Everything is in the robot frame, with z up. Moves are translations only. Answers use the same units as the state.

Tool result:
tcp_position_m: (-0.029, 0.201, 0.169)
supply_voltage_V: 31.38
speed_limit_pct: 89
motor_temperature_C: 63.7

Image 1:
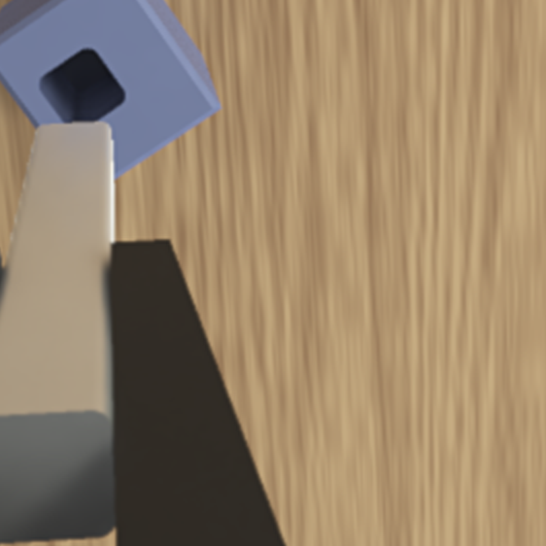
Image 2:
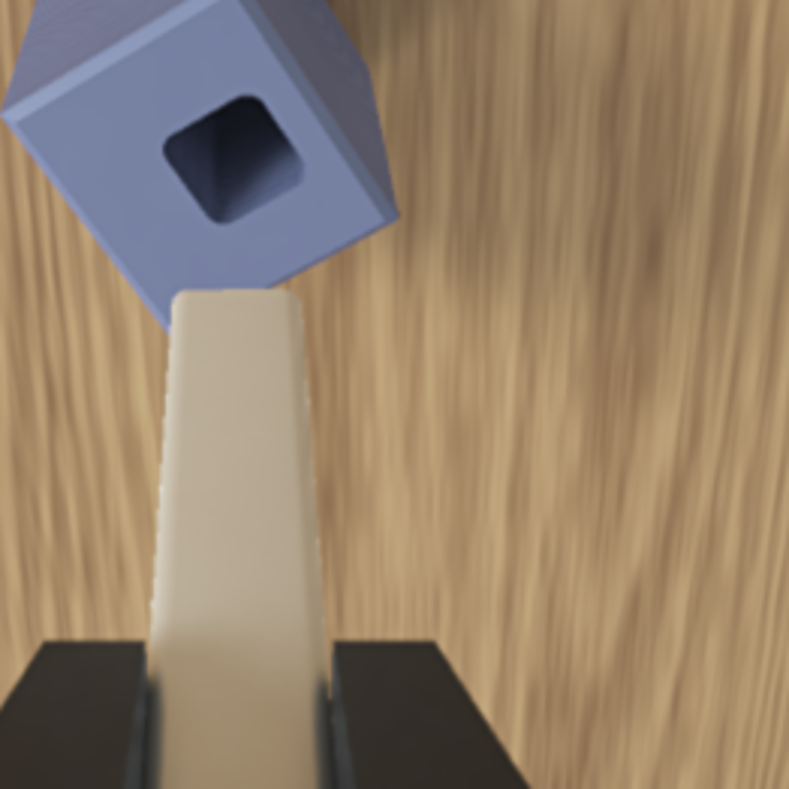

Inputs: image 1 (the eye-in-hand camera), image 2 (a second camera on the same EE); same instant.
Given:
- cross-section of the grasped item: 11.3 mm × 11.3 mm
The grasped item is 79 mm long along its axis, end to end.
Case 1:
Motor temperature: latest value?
63.7 C
